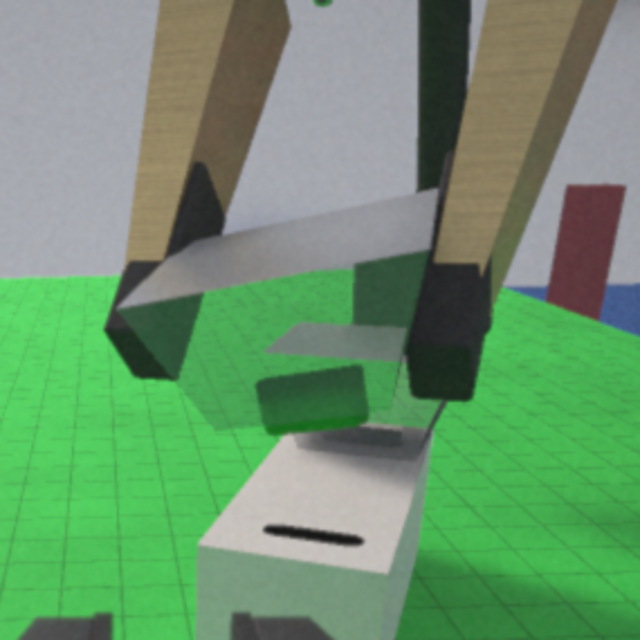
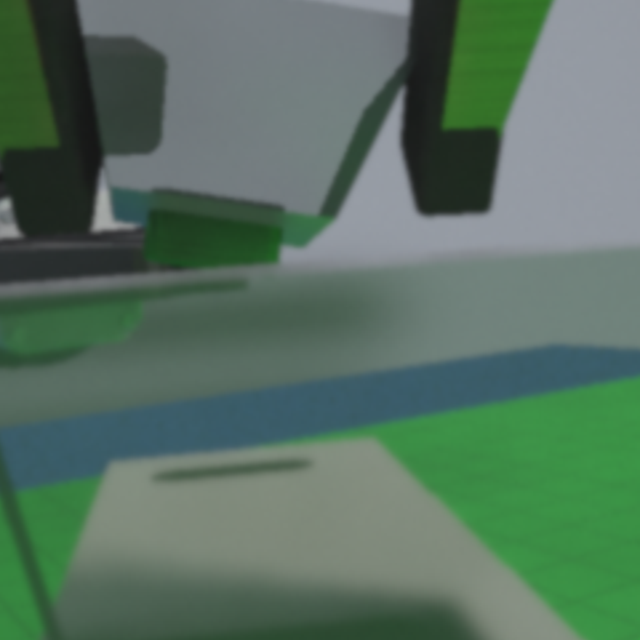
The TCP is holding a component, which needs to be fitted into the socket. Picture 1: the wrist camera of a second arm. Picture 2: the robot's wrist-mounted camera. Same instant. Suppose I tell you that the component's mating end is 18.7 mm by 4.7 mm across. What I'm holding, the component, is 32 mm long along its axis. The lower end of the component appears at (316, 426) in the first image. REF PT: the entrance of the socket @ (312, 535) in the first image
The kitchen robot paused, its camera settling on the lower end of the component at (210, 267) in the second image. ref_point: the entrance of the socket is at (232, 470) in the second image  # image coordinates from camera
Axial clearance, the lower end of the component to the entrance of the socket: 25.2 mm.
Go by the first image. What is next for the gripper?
Swing the component's upper end 13° right and 7° to the far side, pivoting on its tip. Turn it 3° clockwise, as seen from its upper end. Move the component 1 mm right and 9 mm to the far side. Then guide it straight in.
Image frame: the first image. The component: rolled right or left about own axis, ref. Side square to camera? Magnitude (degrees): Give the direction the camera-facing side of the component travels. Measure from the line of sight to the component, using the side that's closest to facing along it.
12° left
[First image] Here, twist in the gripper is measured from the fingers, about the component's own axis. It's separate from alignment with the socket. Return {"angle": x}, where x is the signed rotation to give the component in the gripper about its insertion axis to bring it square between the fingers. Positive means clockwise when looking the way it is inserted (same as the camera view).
{"angle": 8}
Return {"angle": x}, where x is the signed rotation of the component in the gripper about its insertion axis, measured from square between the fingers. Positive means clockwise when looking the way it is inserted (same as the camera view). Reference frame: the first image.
{"angle": -8}
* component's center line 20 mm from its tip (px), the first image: (297, 318)
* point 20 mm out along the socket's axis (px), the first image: (320, 438)
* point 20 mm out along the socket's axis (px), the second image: (220, 309)
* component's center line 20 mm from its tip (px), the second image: (228, 127)
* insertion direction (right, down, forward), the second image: [0.08, 0.99, -0.07]
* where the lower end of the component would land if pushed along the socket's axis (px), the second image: (223, 456)
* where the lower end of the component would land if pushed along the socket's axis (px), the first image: (306, 554)
